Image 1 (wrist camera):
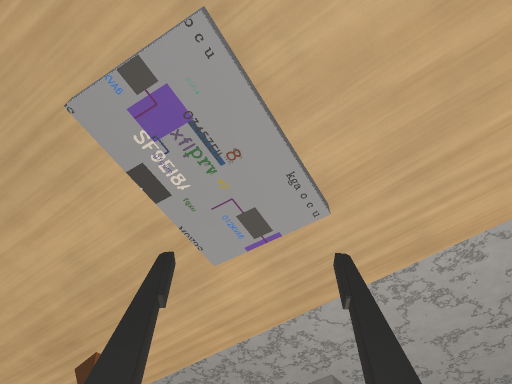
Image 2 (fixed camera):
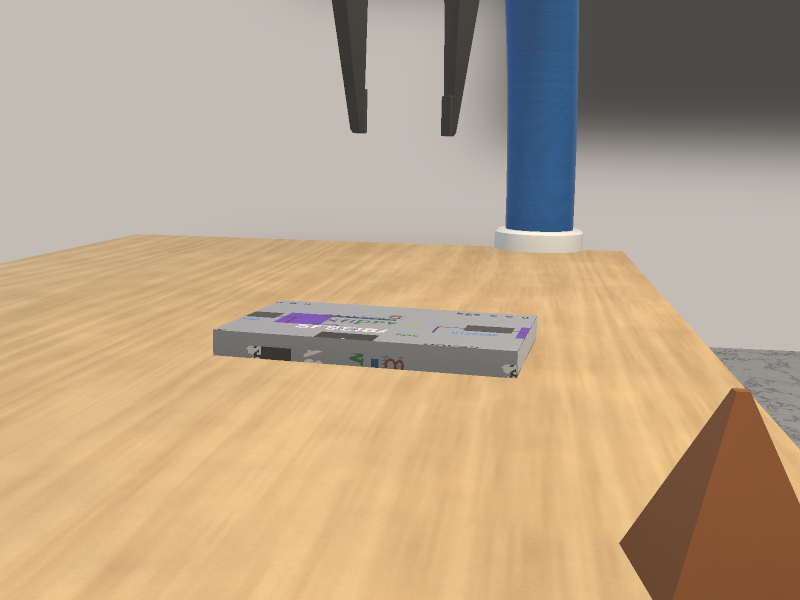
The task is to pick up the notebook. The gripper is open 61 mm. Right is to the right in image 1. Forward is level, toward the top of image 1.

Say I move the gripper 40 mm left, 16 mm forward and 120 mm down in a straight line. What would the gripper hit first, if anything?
The notebook
